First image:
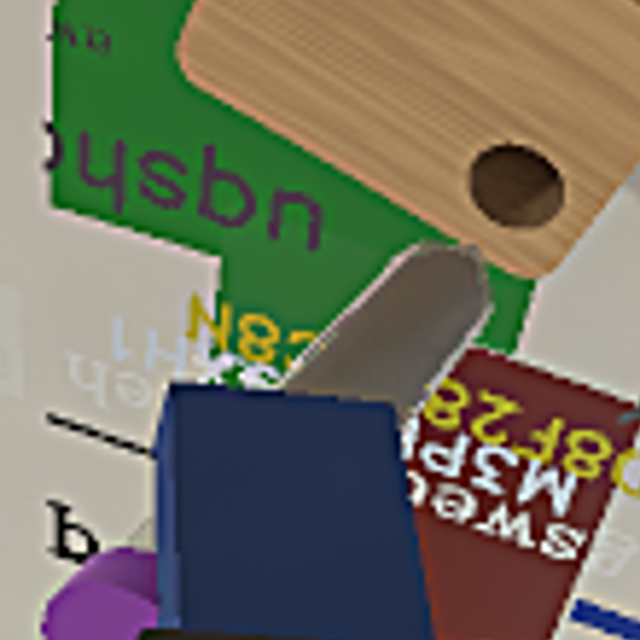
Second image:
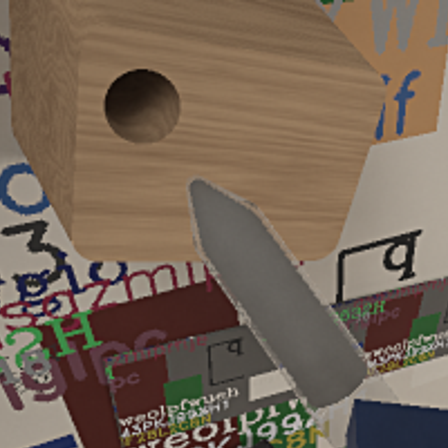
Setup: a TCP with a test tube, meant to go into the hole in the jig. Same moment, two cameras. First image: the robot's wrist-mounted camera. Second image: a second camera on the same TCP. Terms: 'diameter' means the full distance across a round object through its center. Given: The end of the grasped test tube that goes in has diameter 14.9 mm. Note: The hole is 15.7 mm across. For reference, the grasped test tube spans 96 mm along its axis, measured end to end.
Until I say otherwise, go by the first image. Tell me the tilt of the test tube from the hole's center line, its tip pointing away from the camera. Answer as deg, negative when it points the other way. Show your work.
Tip at [471, 256]
30 mm back along its center line: [394, 345]
If it were straight, that would be at [408, 381]
The difference has a component of 22.9 px toward the camera
At about 5.94 px/mm, that's 22.9 / 5.94 = 3.9 mm
Its tail end leans asin(3.9 / 30) = 7° that way, so its tip points away from the camera
Answer: 7

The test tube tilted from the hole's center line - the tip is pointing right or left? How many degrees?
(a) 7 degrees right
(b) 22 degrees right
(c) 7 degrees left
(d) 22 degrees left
a

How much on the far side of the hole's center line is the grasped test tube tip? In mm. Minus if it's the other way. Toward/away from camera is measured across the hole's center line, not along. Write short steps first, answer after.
The first image: tip at [471, 256], hole at [515, 187]
The second image: tip at [194, 183], hole at [143, 108]
Let g be the gap along the axis, d the offset away from the first image's camera, and s the offset to the right in the first image
s ≈ -1.3 mm
In the first image it looks 11.7 mm out along the axis: 0.54 g + 0.84 d = 11.7
In the second image it looks 14.9 mm out along the axis: 0.56 g - 0.7 d - 0.44 s = 14.9
Solving: g = 23.8 mm, d = -1.4 mm
Answer: -1.4
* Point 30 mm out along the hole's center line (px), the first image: [464, 291]
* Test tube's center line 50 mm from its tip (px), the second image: [329, 373]
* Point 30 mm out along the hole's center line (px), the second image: [201, 196]
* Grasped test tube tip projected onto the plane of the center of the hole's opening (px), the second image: [149, 114]
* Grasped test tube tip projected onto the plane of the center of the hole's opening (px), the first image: [511, 177]
